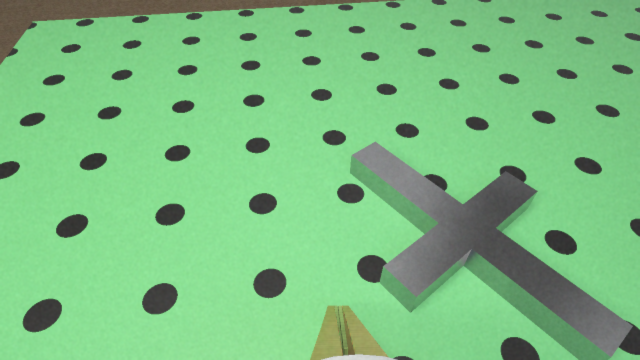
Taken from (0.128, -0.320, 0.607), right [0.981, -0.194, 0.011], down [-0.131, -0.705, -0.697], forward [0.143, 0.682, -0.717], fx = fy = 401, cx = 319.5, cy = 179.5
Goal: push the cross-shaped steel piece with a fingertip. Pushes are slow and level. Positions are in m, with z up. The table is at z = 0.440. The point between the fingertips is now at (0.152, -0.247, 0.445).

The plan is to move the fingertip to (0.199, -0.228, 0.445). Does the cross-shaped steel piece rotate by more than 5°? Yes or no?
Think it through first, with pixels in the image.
The push goes from (337, 318) to (426, 261).
In the image, it goes mostly right.
The center of mass is at (463, 234).
The push's line passes through the center of mass.
Pushing right, through the center of mass, slides it with almost no turn.
Answer: No

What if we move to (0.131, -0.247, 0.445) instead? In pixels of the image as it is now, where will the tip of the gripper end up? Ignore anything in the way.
(289, 327)

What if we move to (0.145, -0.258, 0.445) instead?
(327, 348)

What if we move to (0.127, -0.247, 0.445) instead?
(280, 329)

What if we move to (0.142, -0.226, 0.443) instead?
(307, 280)
